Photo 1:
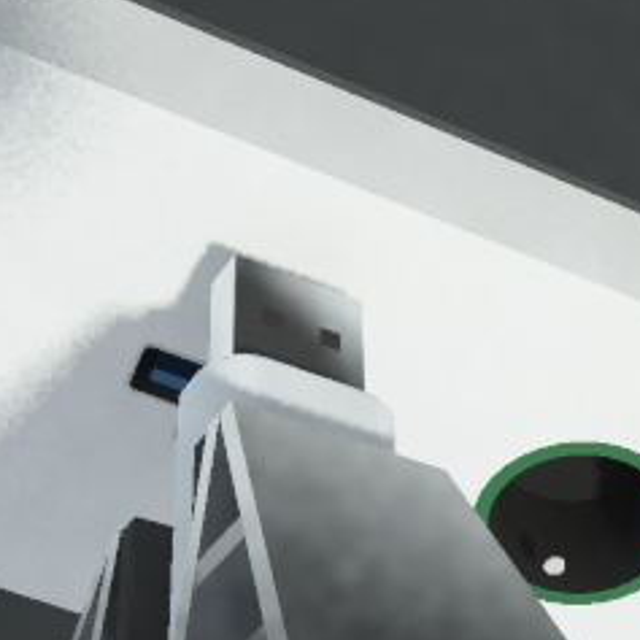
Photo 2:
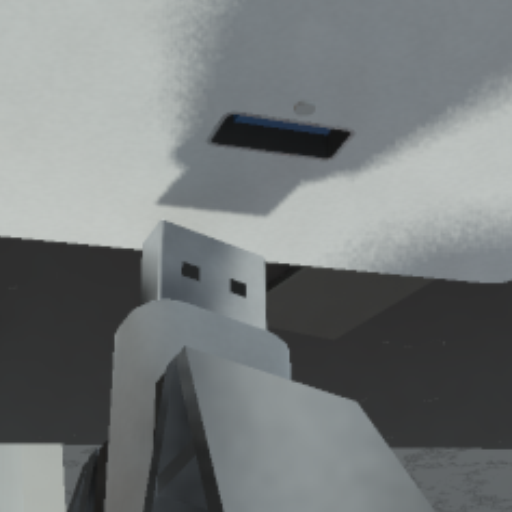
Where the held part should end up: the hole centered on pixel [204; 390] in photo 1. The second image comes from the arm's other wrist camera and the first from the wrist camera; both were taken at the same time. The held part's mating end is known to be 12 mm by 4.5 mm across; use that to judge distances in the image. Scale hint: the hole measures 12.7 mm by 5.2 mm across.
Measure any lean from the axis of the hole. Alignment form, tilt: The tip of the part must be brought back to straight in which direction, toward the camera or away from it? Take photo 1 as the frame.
The tip must be brought back 13.9° away from the camera.
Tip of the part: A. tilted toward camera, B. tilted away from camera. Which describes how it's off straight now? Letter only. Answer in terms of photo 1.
A
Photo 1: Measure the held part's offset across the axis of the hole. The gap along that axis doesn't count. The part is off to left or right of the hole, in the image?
Right
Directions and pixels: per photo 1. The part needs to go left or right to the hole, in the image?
Left
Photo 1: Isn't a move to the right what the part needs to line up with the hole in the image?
No
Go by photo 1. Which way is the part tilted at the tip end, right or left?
Left
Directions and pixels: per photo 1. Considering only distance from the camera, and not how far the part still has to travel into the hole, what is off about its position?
It is too close to the camera
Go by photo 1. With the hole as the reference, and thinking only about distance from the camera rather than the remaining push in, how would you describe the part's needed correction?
Further from the camera
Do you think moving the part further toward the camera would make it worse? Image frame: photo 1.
Yes
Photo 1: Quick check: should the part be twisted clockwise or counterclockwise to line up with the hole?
counterclockwise
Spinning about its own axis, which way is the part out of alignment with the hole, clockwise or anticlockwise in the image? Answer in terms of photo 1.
It's out clockwise.
